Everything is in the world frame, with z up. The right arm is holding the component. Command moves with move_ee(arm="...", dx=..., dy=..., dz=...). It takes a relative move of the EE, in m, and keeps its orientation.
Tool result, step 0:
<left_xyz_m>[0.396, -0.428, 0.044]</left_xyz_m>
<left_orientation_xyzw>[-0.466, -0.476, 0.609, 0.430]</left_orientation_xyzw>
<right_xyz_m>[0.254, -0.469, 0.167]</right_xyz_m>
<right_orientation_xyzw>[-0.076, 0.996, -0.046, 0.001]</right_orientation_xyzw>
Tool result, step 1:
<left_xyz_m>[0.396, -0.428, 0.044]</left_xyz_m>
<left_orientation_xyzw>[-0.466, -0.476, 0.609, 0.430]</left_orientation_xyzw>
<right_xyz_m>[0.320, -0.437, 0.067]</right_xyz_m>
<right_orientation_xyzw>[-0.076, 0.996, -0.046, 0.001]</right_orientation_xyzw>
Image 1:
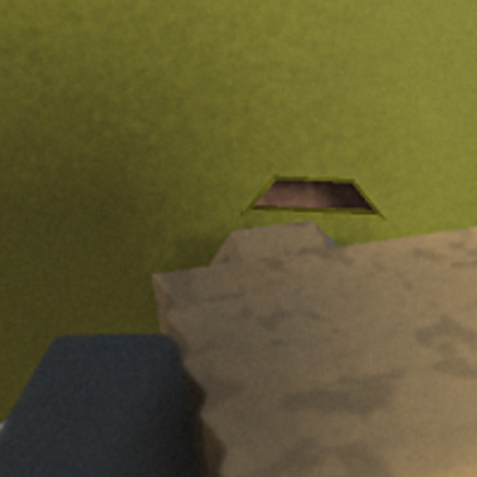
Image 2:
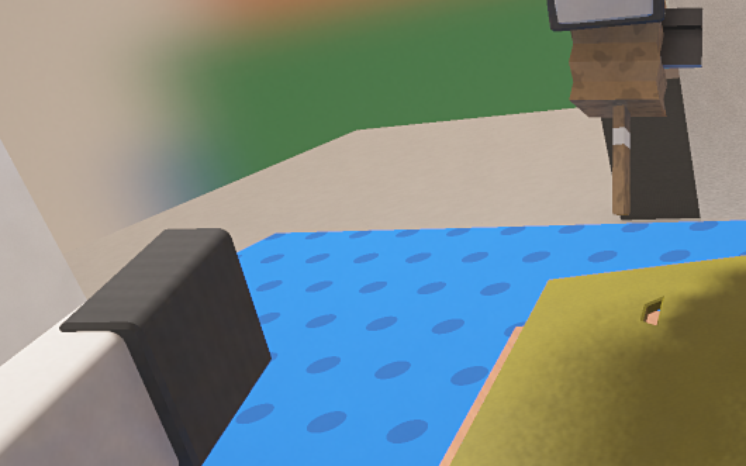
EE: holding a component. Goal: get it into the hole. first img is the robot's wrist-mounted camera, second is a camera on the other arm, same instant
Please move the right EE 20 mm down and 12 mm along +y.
move_ee(arm="right", dx=0.000, dy=0.012, dz=-0.020)

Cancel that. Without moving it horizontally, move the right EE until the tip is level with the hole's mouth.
move_ee(arm="right", dx=0.000, dy=0.000, dz=-0.021)

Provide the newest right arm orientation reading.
[-0.076, 0.996, -0.046, 0.001]

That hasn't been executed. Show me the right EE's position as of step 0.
[0.254, -0.469, 0.167]
